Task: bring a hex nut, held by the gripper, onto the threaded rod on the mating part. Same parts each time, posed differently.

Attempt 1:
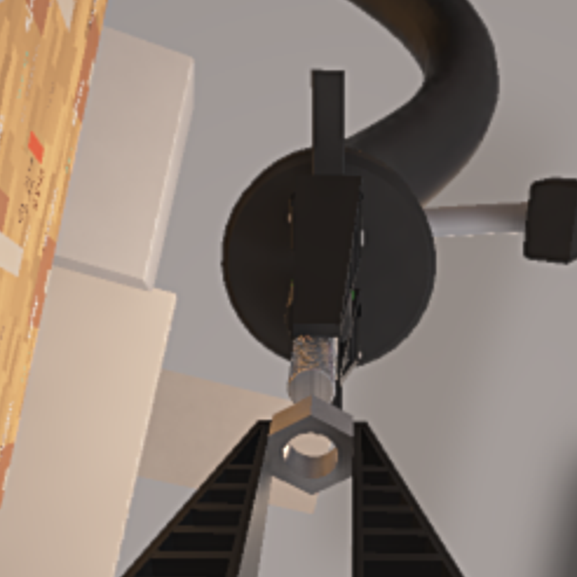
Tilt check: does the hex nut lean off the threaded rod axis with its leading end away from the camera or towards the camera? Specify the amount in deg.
0°
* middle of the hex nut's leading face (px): (313, 434)
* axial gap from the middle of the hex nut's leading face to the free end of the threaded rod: 4.5 mm

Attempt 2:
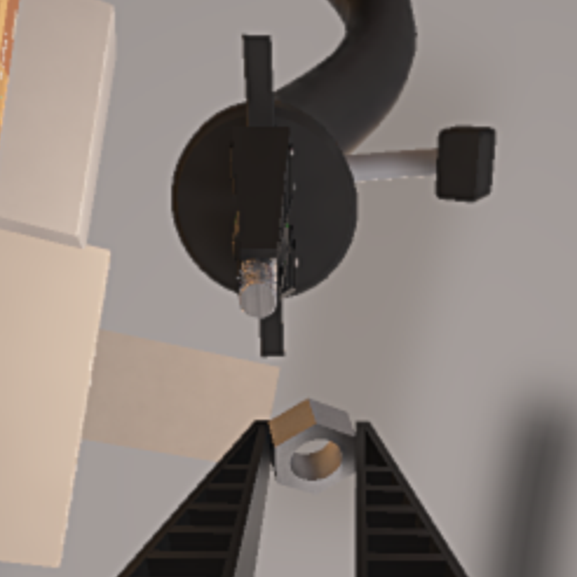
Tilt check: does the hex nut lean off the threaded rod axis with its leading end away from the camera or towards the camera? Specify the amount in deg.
5° towards
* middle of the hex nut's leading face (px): (308, 433)
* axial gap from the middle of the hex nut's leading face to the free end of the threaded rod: 67.9 mm

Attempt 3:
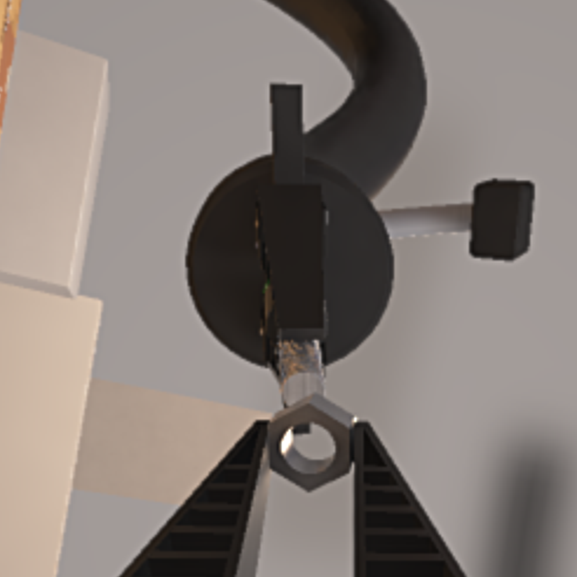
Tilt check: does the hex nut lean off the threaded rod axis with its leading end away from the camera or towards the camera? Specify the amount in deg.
14° away
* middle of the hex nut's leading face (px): (316, 435)
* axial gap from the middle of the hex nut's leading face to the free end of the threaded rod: 15.1 mm

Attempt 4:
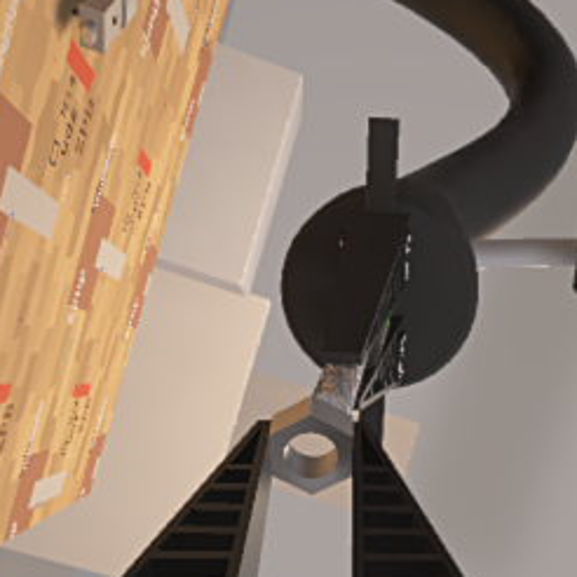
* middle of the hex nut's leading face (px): (313, 434)
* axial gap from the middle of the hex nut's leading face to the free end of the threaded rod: 22.3 mm

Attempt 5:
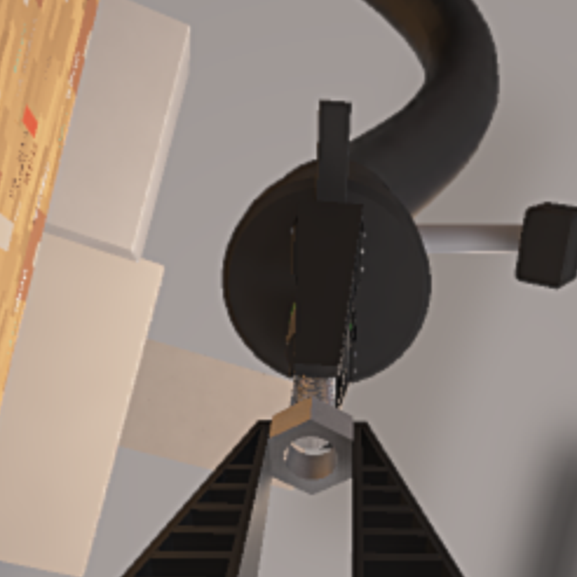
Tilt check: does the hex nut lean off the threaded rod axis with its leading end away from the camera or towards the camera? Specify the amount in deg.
2° towards
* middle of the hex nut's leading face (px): (313, 434)
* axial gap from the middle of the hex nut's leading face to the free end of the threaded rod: 7.6 mm

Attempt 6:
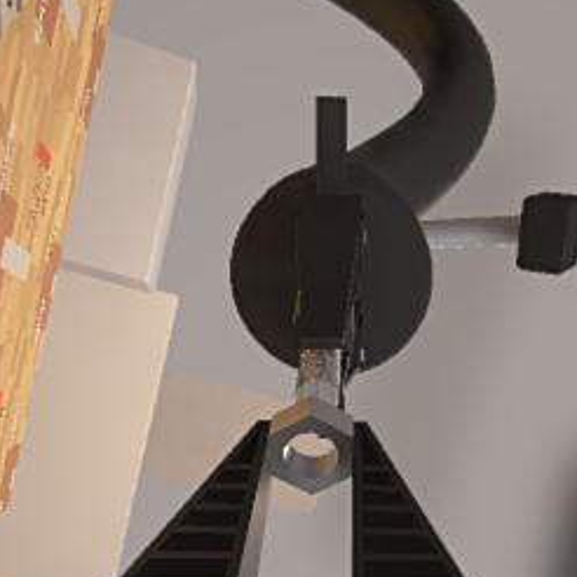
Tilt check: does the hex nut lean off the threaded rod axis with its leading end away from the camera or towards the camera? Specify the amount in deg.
0°
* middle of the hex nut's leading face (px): (313, 434)
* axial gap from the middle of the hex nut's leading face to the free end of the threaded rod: 18.5 mm

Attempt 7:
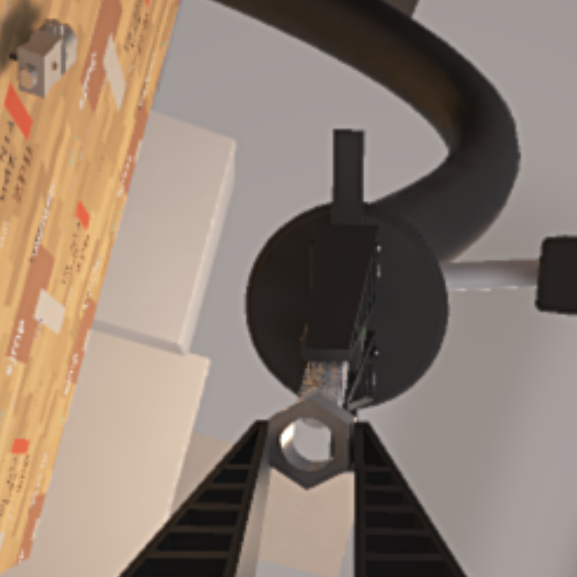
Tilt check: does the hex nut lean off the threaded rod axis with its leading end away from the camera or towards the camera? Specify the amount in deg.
12° away
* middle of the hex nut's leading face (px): (316, 436)
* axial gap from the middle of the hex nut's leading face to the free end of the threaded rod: 11.2 mm

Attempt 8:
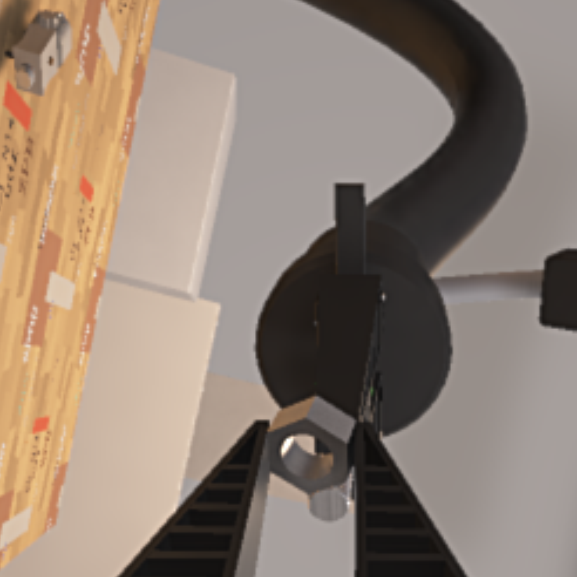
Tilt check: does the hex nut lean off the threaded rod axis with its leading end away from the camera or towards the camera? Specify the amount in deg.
4° towards
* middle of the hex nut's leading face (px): (317, 434)
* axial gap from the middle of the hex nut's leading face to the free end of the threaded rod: 10.2 mm
